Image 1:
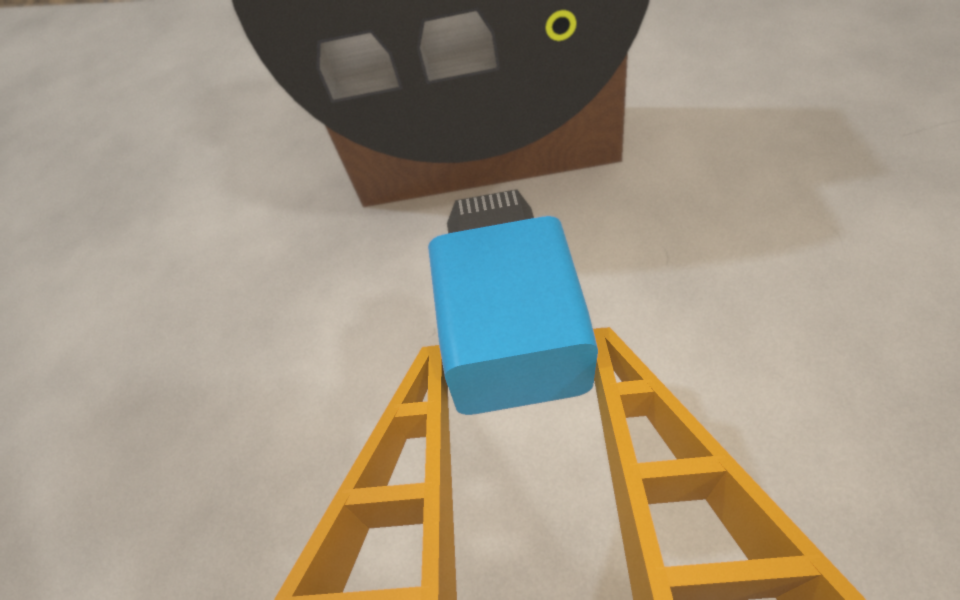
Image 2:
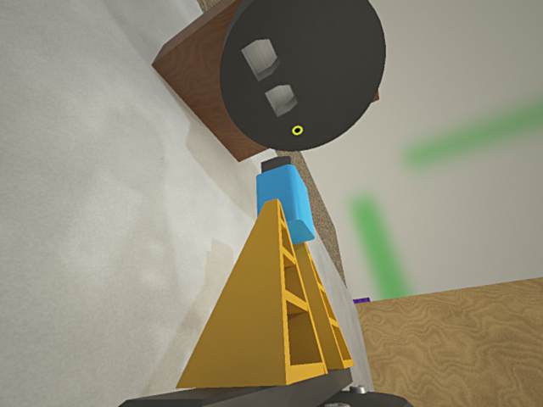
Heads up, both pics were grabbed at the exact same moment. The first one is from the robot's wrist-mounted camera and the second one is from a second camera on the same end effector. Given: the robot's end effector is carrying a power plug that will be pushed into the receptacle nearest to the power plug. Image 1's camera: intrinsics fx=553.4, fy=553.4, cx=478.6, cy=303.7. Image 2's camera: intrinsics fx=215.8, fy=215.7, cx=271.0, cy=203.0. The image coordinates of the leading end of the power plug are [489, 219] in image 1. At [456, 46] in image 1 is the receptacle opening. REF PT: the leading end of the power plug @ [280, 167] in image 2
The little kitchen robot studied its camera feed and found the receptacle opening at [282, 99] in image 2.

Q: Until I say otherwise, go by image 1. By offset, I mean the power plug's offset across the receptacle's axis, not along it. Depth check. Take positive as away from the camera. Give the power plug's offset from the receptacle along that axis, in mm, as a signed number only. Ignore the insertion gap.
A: +6
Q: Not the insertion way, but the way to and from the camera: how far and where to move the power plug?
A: 6 mm closer to the camera
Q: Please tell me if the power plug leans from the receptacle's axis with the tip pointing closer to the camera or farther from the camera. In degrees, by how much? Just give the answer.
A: 1 degree closer
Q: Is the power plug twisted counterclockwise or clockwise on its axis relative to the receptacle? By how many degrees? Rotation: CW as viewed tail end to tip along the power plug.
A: 3 degrees clockwise
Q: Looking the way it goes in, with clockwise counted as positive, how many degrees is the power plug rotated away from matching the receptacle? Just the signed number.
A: +3
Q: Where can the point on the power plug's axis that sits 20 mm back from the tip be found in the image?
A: [507, 305]
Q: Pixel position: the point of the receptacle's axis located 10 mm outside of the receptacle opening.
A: [458, 70]
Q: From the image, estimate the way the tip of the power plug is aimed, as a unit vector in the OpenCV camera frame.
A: [-0.14, -0.81, 0.57]
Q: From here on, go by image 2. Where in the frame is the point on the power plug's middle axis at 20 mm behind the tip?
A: [284, 203]
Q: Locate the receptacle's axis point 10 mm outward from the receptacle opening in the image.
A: [283, 109]
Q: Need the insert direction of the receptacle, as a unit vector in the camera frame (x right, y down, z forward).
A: [-0.05, -0.81, 0.58]
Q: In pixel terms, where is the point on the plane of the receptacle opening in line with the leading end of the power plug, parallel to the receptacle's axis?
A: [274, 108]
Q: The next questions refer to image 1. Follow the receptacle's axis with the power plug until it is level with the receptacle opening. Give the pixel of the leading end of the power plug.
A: [472, 70]
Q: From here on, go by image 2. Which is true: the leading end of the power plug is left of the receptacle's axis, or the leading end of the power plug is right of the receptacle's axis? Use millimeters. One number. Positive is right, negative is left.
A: -5
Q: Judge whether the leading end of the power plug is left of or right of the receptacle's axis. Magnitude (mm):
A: 5 mm left
